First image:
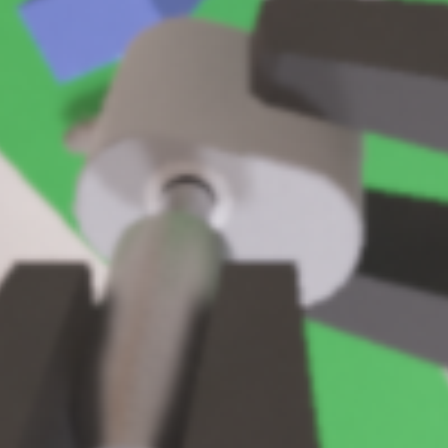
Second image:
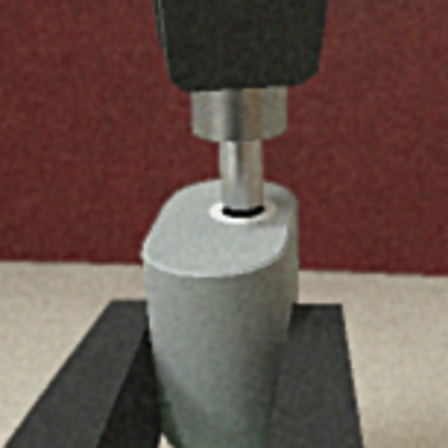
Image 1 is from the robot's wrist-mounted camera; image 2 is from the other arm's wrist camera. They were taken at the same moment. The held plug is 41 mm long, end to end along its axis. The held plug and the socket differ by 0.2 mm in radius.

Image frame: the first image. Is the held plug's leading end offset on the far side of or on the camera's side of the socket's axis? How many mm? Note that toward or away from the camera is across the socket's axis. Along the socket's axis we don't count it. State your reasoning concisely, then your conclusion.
The first image: leading end at (187, 202), socket at (188, 199)
The second image: leading end at (242, 206), socket at (243, 210)
Let g be the gap along the axis, d the offset away from the first image's camera, and s the offset to the right in the first image
s ≈ 0.0 mm
In the first image it looks 0.3 mm out along the axis: 0.55 g + 0.84 d = 0.3
In the second image it looks 0.4 mm out along the axis: 0.92 g + 0.04 d - 0.39 s = 0.4
Solving: g = 0.4 mm, d = 0.1 mm
Answer: 0.1 mm to the far side
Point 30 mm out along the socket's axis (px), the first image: (147, 389)
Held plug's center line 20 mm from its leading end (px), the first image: (162, 321)
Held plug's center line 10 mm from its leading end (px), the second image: (240, 134)
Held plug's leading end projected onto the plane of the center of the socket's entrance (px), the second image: (242, 210)
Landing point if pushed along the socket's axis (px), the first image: (188, 199)
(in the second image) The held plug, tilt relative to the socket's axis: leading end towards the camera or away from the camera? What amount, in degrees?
0 deg
